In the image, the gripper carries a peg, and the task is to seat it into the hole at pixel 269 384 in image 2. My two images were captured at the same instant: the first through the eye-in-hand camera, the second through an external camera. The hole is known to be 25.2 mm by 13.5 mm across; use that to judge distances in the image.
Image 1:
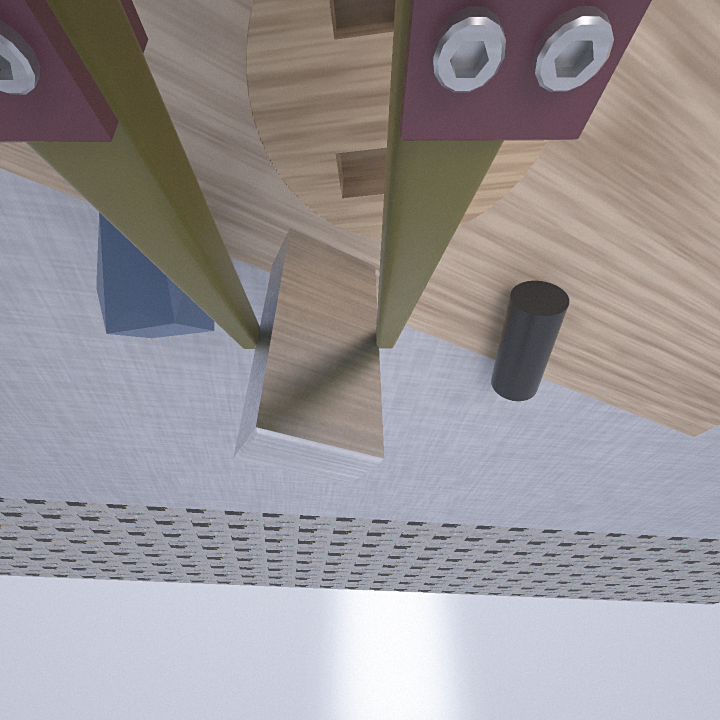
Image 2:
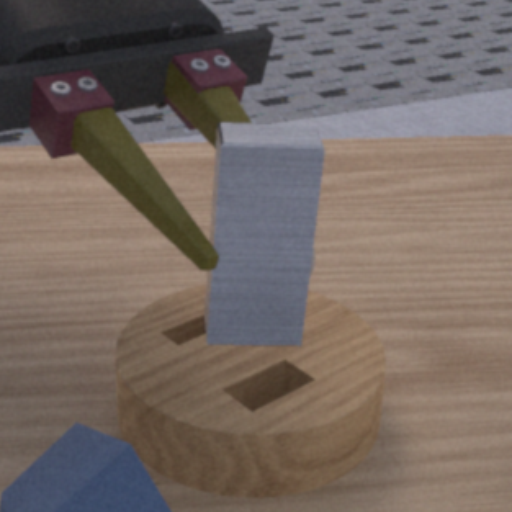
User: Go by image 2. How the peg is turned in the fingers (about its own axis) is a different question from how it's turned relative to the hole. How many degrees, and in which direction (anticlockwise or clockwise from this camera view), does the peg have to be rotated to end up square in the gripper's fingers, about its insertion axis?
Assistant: 29°, anticlockwise

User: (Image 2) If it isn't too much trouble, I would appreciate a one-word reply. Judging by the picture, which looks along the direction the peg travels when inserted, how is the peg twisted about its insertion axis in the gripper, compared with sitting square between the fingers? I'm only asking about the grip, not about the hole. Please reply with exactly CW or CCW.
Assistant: CW

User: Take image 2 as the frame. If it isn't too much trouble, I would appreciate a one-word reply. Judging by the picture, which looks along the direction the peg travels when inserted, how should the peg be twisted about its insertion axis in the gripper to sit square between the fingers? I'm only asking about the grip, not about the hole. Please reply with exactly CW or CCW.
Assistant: CCW

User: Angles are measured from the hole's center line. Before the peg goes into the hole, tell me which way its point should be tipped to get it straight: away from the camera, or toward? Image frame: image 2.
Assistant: Toward

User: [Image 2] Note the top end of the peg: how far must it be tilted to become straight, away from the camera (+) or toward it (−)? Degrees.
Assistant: 3°

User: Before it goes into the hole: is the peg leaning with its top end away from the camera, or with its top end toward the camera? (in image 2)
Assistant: toward

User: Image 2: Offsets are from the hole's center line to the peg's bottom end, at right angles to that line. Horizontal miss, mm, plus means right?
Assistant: -5.5 mm

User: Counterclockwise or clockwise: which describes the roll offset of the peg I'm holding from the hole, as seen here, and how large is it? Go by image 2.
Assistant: Clockwise, 36°.

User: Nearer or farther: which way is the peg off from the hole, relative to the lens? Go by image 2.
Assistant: Nearer

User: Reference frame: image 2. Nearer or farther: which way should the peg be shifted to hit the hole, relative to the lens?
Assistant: Farther

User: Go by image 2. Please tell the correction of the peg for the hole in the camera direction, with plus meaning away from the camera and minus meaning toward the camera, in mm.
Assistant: +19.1 mm

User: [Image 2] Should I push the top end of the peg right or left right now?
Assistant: Left

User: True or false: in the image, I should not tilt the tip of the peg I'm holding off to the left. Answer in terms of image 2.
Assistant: True
